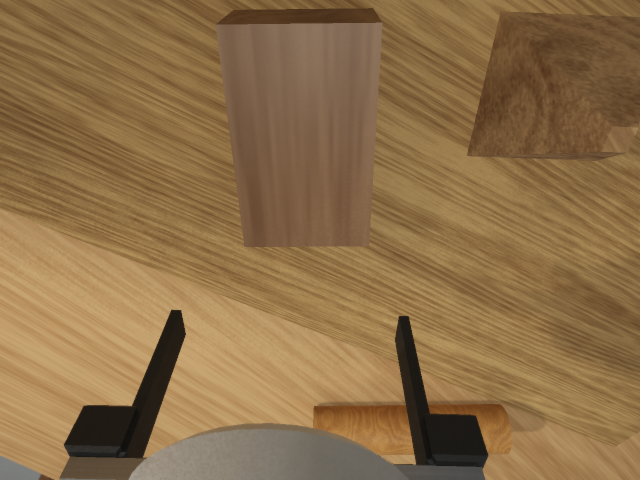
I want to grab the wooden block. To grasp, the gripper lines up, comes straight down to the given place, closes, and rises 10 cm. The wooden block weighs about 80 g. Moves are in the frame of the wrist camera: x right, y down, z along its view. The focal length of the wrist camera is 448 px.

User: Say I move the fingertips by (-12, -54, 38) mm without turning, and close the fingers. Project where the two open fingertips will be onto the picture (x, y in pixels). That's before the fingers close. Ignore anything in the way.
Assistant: (183, 173) and (352, 178)

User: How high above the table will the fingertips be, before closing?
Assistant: 12 mm

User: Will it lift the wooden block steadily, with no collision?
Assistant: No
